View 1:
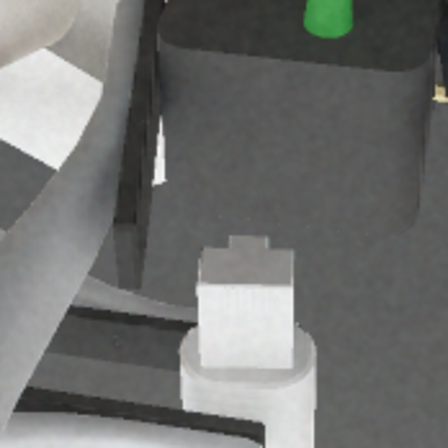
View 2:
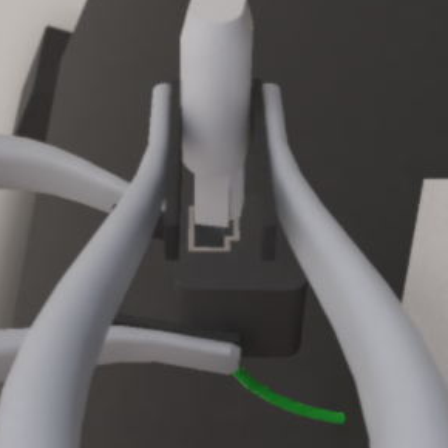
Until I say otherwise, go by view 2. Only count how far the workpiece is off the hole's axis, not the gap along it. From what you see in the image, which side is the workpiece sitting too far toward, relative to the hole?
The right

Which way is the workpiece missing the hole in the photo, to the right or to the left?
It's missing it to the right.

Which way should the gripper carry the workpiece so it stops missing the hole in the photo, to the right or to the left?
It should carry it to the left.

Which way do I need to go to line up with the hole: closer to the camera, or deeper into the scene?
Deeper into the scene.

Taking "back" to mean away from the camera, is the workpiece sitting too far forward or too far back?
too far forward

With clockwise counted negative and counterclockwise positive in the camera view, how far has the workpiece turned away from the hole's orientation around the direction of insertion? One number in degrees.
-9°
